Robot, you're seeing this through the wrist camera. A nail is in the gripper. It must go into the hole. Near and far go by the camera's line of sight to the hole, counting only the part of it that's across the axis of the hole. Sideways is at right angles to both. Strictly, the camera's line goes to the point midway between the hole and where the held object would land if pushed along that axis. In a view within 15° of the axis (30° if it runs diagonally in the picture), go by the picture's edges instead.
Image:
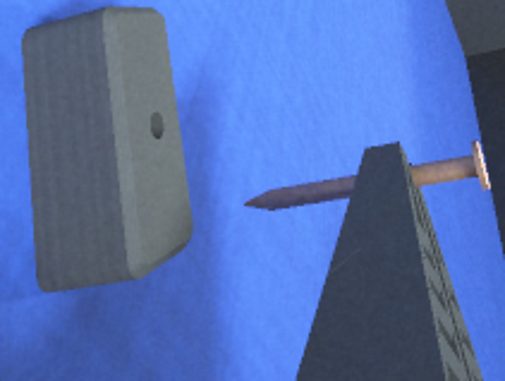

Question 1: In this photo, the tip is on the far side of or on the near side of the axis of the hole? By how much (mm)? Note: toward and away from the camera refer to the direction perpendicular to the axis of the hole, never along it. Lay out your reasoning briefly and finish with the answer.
Tip at [244, 204], hole at [157, 125]
Gap along the axis ≈ 8.9 mm
Pushed straight in, it lands at [197, 212]
Its miss has a component of 33.4 px to the far side
Scale that way ≈ 2.98 px/mm
Offset = 33.4 / 2.98 = 11.2 mm
Final answer: far side, 11.2 mm
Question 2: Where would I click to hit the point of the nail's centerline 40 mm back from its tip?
[478, 165]
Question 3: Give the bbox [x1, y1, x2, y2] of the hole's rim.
[150, 111, 163, 139]
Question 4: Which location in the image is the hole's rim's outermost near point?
[150, 125]
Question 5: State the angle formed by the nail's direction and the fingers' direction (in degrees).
91 degrees
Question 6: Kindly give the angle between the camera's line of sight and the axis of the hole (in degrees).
59 degrees
